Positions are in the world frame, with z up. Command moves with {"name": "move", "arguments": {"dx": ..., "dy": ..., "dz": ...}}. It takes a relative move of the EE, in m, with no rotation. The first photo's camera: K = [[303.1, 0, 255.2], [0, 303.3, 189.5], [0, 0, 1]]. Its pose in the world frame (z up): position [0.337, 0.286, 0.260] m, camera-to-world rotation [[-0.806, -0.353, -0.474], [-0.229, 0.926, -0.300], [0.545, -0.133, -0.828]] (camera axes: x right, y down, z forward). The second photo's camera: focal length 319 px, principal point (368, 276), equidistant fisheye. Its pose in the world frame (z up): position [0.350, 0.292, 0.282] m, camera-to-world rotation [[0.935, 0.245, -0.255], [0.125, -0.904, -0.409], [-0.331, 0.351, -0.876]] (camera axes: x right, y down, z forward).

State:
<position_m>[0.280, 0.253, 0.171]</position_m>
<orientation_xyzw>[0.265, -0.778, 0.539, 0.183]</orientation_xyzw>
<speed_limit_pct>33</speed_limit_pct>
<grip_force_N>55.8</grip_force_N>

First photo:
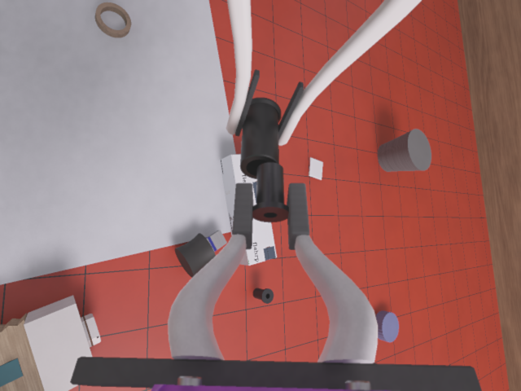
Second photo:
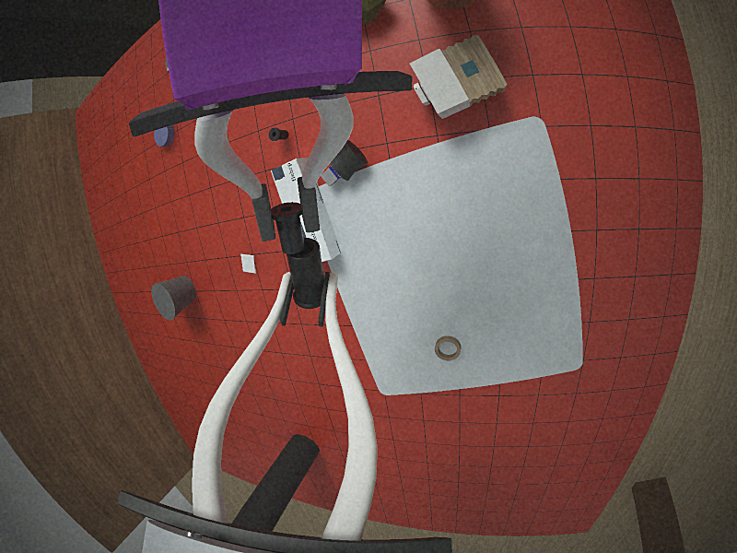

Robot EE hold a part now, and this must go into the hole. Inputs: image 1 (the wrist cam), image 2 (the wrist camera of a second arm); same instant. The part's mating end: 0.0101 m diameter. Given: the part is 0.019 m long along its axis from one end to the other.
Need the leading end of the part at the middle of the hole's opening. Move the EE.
{"name": "move", "arguments": {"dx": 0.002, "dy": -0.001, "dz": -0.004}}

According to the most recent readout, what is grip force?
55.8 N
